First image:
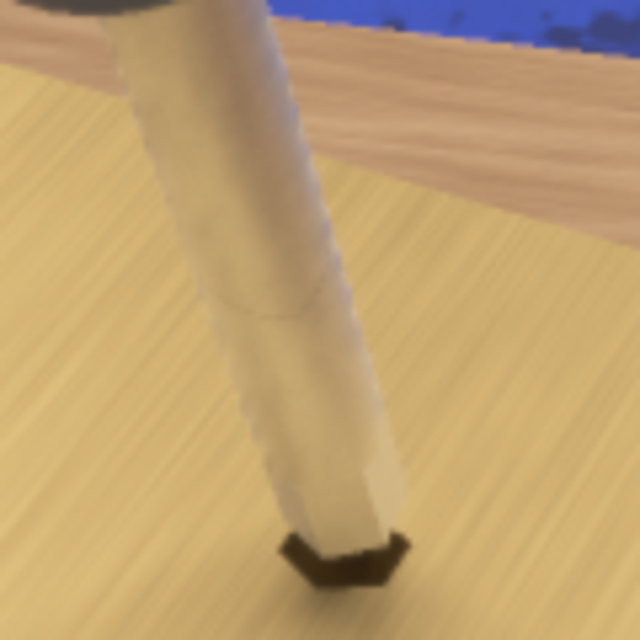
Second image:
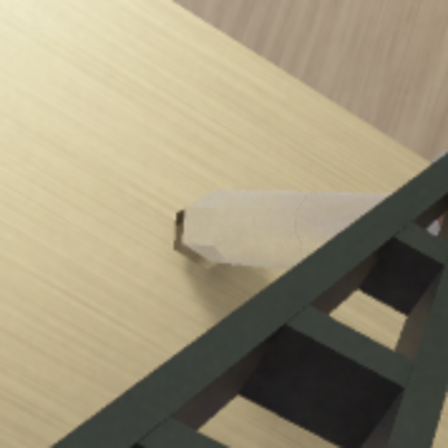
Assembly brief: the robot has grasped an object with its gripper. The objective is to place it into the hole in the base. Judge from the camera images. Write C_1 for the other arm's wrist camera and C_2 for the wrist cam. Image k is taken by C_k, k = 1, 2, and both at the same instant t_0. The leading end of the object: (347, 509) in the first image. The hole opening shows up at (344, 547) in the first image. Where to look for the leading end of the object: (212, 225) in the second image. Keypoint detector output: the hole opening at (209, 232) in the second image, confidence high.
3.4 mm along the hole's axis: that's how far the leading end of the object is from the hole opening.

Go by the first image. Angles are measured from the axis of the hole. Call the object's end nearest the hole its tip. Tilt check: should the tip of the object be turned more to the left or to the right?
left
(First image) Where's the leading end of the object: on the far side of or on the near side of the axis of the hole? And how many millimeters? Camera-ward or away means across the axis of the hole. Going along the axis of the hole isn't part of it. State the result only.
far side, 0.1 mm
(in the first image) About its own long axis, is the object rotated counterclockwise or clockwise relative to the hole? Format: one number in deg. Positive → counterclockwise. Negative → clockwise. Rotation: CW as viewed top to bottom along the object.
2
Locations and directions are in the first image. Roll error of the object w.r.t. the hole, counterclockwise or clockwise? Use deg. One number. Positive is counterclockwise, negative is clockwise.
2
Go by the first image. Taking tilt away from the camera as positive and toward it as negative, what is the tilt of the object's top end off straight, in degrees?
-18°
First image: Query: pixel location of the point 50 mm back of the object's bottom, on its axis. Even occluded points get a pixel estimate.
(185, 17)
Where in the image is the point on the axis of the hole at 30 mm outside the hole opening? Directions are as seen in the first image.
(363, 177)
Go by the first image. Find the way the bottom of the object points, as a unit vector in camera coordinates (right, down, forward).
[0.21, 0.45, 0.87]
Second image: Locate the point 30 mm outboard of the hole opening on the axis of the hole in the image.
(249, 169)
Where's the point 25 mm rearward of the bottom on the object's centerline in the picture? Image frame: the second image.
(307, 231)
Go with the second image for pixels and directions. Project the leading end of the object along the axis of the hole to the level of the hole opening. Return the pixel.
(208, 231)
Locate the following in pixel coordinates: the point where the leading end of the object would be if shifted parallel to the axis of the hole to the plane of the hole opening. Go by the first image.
(345, 546)
